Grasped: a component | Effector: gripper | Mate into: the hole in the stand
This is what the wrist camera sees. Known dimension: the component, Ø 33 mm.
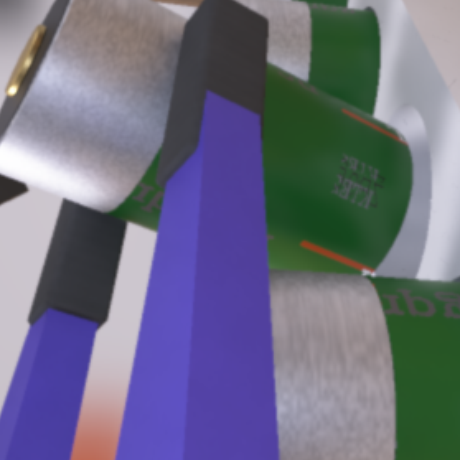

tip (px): (353, 208)
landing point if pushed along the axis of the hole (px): (388, 211)
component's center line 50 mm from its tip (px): (99, 93)
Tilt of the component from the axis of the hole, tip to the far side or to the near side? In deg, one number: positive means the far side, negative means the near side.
18
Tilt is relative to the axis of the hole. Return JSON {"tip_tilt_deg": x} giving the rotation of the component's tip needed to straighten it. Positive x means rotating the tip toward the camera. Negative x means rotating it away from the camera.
{"tip_tilt_deg": 18}
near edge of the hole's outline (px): (431, 203)
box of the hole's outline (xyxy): [369, 105, 431, 301]
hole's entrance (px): (396, 201)
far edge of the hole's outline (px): (370, 199)
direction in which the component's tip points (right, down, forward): [0.81, 0.41, 0.41]
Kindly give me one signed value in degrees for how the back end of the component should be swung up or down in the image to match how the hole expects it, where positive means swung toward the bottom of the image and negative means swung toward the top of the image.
+17°
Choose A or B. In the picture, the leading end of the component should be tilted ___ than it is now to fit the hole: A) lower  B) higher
B
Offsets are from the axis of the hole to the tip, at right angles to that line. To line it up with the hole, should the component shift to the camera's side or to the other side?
the camera's side
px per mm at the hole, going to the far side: 1.7
